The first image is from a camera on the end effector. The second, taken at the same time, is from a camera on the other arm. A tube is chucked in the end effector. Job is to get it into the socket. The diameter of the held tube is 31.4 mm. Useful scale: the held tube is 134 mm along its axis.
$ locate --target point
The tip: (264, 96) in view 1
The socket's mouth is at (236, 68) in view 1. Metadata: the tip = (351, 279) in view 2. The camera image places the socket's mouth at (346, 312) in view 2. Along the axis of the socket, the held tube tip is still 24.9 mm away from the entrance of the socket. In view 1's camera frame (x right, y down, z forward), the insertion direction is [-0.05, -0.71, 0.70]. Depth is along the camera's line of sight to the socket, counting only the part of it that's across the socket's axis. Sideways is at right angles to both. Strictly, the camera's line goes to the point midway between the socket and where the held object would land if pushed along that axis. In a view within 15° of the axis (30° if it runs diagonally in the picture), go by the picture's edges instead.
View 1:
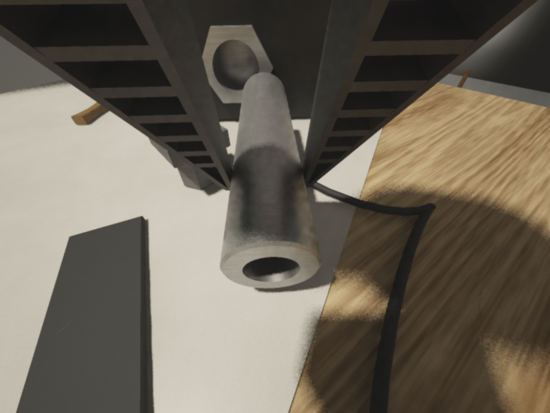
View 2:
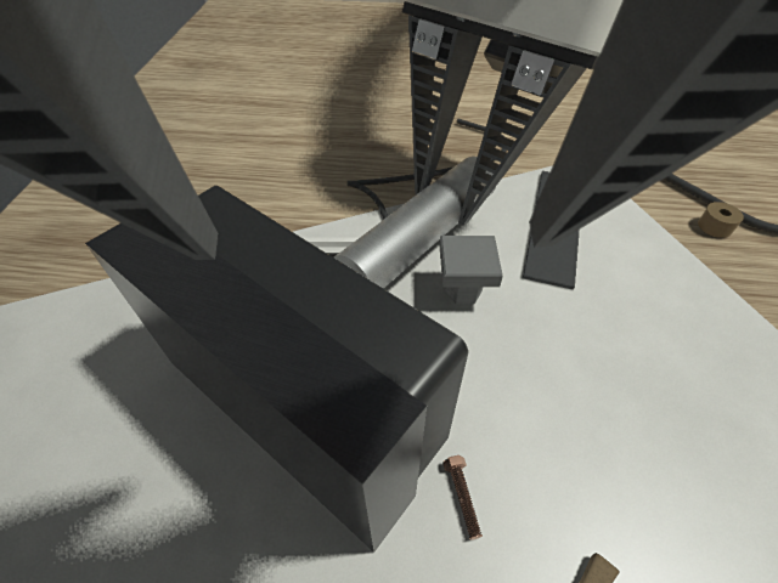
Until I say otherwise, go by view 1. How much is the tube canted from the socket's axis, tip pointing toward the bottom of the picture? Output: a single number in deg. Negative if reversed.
-3
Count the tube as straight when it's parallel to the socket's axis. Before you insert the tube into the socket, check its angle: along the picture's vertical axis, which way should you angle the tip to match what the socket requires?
Down
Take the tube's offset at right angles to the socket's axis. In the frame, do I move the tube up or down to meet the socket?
up
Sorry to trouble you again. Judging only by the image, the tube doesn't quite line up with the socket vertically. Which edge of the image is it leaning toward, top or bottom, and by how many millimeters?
Bottom, 13 mm
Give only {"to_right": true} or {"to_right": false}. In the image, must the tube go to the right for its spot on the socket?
{"to_right": false}
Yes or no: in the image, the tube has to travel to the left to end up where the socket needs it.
Yes
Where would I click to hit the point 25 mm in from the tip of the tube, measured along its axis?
(264, 112)
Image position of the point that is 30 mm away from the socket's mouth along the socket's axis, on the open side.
(232, 79)
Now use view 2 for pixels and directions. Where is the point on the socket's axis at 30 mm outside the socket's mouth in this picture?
(385, 276)
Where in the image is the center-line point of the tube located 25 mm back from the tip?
(380, 256)
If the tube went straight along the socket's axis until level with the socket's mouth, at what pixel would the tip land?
(319, 306)
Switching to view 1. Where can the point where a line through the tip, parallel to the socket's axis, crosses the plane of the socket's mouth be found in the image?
(263, 86)
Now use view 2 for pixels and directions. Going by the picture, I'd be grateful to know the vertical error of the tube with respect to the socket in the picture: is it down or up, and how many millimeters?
Up, 11 mm
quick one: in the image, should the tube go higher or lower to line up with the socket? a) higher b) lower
b
